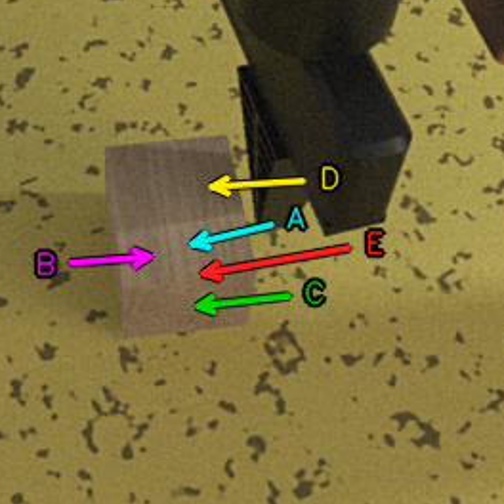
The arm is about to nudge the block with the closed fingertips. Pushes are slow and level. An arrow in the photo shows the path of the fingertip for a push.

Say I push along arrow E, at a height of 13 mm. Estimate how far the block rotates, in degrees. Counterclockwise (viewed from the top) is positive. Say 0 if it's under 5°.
-13
